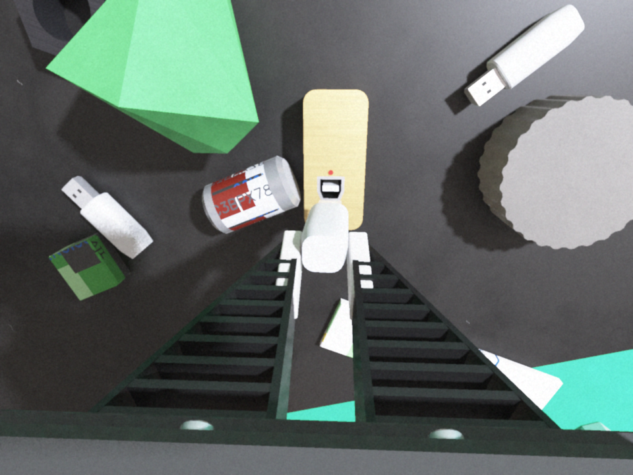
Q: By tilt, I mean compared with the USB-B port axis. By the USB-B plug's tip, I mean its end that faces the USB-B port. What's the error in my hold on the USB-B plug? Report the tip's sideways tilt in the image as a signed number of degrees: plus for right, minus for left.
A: 2°

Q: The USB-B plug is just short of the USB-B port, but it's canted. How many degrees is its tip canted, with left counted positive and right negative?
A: -2°

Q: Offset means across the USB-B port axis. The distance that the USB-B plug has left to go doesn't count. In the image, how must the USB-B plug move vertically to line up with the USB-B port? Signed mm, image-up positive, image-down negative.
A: +3.2 mm

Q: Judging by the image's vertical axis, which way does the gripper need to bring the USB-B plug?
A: Up

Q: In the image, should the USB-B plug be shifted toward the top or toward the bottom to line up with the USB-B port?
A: Toward the top
